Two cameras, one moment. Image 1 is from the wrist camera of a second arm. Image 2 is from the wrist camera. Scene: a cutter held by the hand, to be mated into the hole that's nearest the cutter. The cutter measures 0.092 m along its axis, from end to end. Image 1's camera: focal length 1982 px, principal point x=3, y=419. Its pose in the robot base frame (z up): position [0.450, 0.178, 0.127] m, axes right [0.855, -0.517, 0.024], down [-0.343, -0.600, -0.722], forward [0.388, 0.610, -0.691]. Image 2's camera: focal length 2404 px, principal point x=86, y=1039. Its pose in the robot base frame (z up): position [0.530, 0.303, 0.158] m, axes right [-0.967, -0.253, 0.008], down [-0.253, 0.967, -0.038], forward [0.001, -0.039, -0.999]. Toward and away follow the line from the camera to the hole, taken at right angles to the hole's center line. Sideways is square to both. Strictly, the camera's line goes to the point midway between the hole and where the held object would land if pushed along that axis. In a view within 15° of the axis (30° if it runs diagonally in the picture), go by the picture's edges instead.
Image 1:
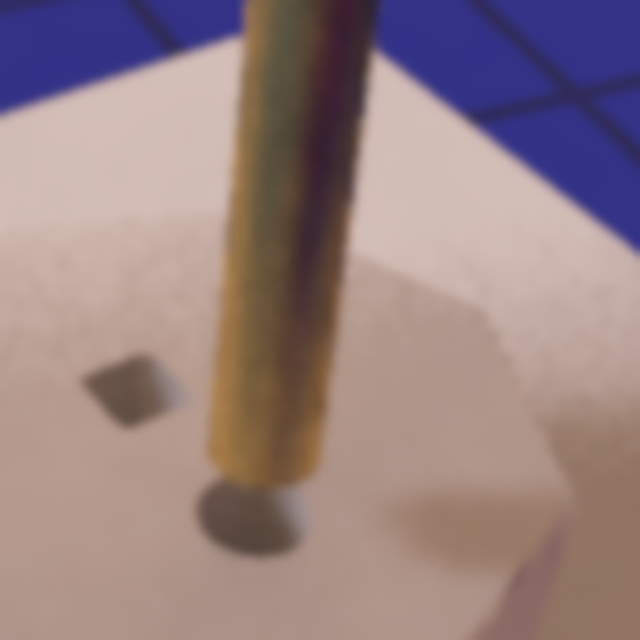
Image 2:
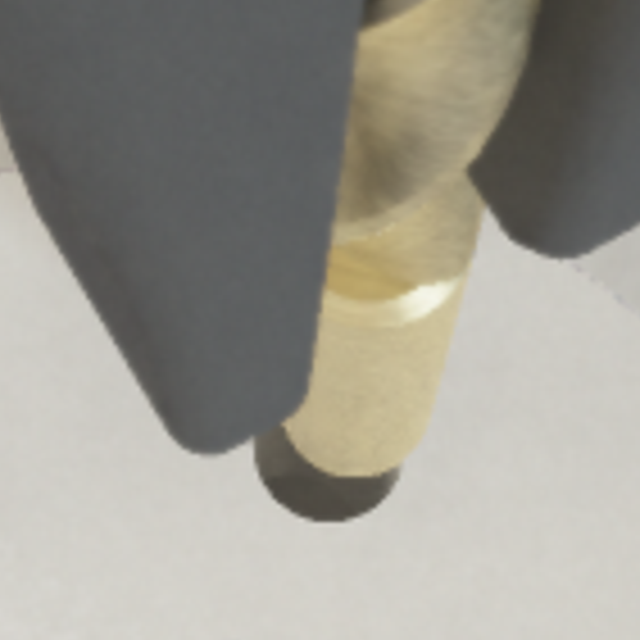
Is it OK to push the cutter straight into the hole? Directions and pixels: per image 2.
No. Tilt the cutter's tail end 3° right and 8° away from the camera, pivoting on its bottom. Shift the cutter 1 mm left and 1 mm toward the camera. Then guide it straight in.
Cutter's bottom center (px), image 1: x=262, y=463
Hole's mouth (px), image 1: x=253, y=514
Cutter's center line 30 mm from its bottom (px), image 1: x=301, y=107
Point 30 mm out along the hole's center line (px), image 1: x=302, y=215
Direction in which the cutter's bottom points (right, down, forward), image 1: [-0.01, 0.82, 0.57]
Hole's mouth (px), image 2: x=329, y=447
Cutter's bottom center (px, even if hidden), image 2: x=356, y=403
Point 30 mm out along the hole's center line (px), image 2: x=397, y=271
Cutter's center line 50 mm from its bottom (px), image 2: x=380, y=154
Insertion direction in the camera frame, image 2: [-0.01, 0.04, 1.00]
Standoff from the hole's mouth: 7 mm
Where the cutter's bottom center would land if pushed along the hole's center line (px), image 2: x=343, y=437
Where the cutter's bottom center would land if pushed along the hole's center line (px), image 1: x=252, y=524
